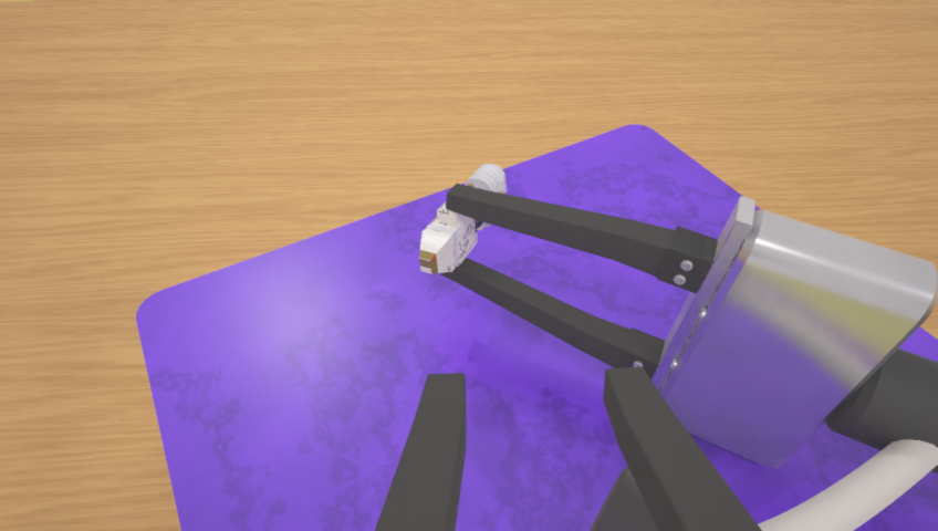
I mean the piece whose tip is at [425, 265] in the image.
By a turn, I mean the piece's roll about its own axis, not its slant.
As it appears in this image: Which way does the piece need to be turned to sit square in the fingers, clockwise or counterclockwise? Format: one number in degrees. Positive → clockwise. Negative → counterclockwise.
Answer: 9
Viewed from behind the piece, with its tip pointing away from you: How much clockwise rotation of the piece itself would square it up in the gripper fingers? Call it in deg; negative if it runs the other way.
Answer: -9
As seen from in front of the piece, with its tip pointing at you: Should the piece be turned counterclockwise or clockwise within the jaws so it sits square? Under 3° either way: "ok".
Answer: Clockwise
